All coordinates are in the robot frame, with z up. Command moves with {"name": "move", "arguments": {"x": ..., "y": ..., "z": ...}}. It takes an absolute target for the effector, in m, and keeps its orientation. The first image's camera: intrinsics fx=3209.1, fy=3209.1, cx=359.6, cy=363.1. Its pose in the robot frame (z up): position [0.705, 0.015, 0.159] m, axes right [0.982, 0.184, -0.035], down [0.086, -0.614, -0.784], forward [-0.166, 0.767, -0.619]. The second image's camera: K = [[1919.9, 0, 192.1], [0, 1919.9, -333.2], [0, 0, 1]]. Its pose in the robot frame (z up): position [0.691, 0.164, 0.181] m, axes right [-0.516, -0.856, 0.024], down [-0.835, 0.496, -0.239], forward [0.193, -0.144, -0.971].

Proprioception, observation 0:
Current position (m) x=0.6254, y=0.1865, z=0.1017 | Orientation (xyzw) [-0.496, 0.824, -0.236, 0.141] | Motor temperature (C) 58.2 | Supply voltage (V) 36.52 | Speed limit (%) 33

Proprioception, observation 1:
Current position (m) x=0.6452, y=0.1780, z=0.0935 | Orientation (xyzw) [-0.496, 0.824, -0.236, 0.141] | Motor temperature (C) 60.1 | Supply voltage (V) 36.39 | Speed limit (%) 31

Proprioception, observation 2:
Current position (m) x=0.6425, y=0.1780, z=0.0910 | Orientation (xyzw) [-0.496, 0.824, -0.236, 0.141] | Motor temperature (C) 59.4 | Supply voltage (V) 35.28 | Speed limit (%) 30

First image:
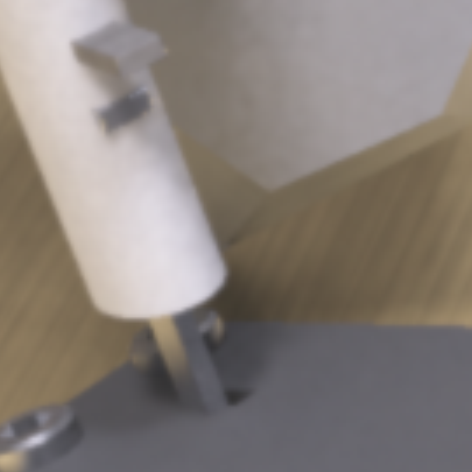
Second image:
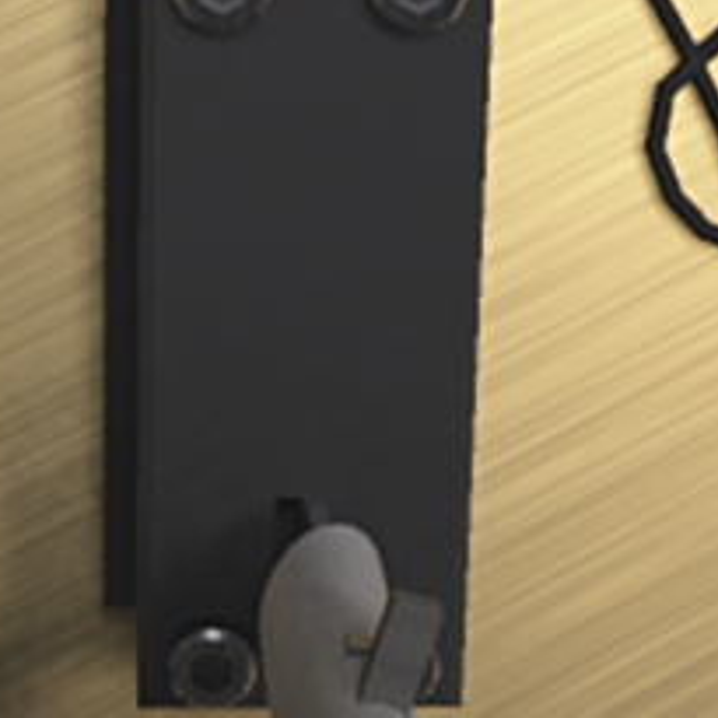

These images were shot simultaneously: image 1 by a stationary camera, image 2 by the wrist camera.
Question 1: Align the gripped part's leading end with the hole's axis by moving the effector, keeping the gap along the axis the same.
{"name": "move", "arguments": {"x": 0.6432, "y": 0.1792, "z": 0.0910}}
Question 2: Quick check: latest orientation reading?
[-0.496, 0.824, -0.236, 0.141]
